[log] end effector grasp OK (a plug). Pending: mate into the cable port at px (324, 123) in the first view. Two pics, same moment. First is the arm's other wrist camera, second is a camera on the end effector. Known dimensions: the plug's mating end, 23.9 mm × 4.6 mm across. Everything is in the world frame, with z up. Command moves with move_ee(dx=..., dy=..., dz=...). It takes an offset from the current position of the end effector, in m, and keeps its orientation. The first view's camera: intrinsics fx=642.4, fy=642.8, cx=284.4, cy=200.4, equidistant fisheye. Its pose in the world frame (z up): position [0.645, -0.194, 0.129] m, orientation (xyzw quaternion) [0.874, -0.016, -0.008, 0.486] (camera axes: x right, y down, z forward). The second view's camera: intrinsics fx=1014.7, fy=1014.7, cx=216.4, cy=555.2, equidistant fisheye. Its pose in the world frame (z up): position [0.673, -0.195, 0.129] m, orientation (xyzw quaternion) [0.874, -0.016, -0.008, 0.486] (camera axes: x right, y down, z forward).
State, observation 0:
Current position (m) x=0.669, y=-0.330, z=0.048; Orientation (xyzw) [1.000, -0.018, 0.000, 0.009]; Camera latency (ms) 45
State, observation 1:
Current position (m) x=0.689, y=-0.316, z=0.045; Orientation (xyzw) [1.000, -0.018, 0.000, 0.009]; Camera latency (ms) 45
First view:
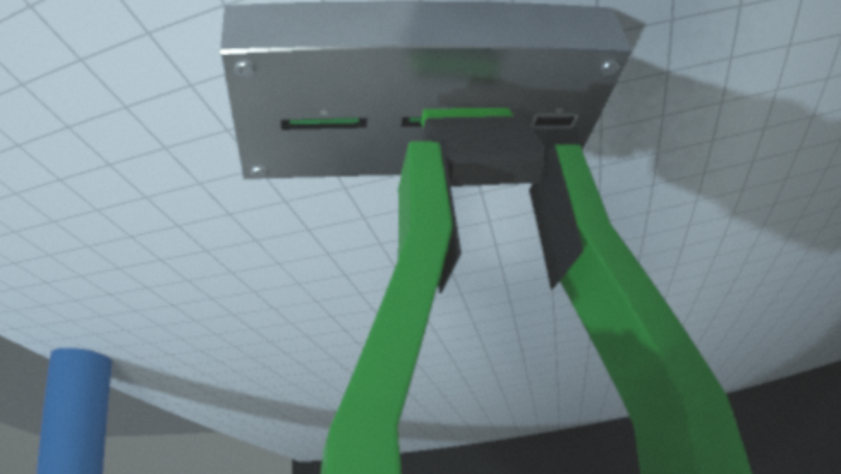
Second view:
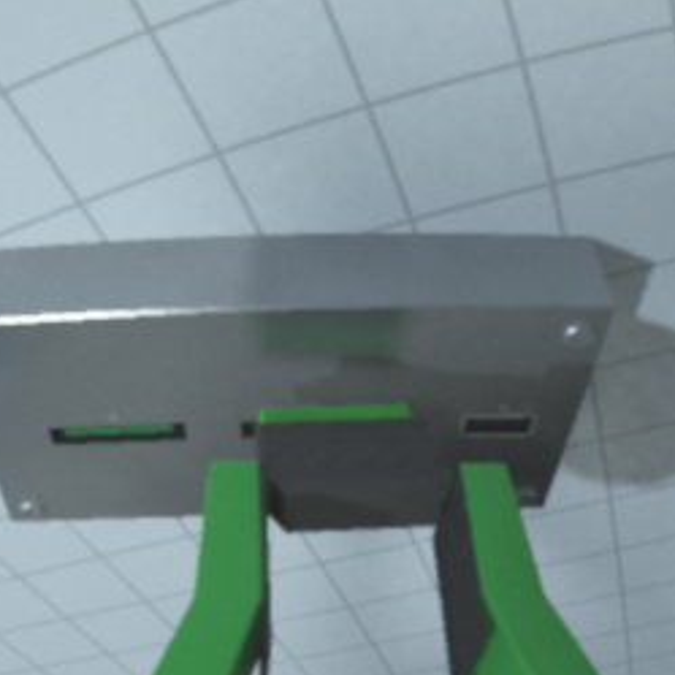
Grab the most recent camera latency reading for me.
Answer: 45 ms
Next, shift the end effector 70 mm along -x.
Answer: move_ee(dx=-0.070, dy=0.000, dz=0.000)
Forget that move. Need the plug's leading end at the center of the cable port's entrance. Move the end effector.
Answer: move_ee(dx=-0.037, dy=-0.012, dz=-0.007)
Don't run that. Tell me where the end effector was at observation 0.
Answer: x=0.669, y=-0.330, z=0.048
